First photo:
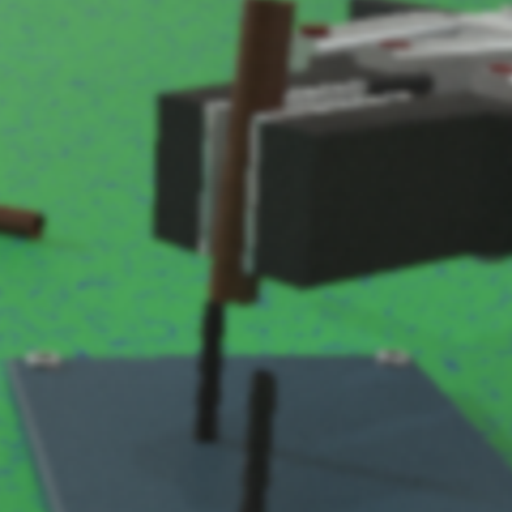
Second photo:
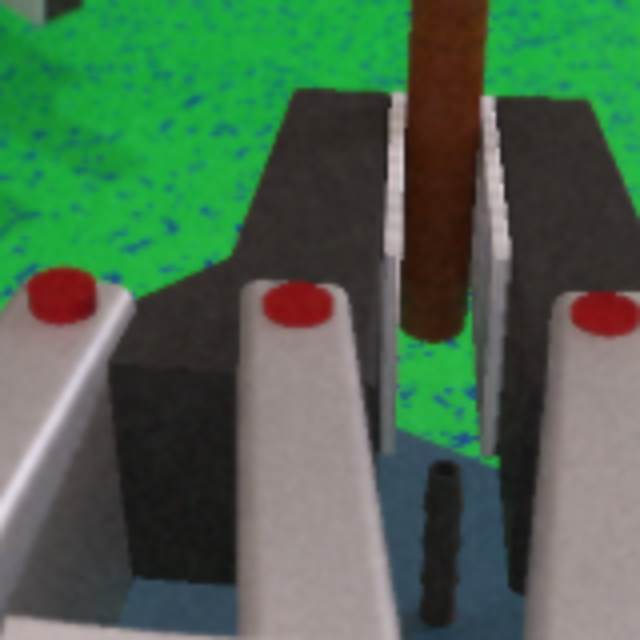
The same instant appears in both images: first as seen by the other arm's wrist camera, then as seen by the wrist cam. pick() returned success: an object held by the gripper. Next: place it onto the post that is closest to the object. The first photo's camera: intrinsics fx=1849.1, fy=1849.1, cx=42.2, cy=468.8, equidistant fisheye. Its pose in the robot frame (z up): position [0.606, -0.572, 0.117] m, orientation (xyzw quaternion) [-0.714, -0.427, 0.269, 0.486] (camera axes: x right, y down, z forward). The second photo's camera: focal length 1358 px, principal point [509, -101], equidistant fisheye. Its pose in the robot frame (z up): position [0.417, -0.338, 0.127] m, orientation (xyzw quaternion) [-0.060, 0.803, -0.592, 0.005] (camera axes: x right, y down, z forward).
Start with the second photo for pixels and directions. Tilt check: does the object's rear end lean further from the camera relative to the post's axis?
no
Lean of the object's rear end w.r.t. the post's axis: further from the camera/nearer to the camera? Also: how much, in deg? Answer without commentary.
5.1 degrees nearer
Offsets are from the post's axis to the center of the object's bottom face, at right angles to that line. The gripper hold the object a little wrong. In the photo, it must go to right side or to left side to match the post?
Right side
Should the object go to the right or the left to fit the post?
It should go to the right.
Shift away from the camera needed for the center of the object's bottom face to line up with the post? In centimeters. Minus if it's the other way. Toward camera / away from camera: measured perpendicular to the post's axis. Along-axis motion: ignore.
-0.81
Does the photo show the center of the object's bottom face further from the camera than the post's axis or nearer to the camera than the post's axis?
further
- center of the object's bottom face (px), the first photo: [232, 299]
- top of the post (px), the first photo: [264, 373]
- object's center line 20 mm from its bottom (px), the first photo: [253, 139]
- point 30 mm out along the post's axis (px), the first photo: [280, 144]
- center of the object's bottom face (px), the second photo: [432, 323]
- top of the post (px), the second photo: [445, 470]
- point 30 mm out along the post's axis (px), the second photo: [459, 203]
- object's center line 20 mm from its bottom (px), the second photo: [441, 150]
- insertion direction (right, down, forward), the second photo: [-0.06, 0.95, 0.30]
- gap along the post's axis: 1.17 cm
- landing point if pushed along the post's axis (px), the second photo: [427, 416]
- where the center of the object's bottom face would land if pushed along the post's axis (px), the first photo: [226, 389]
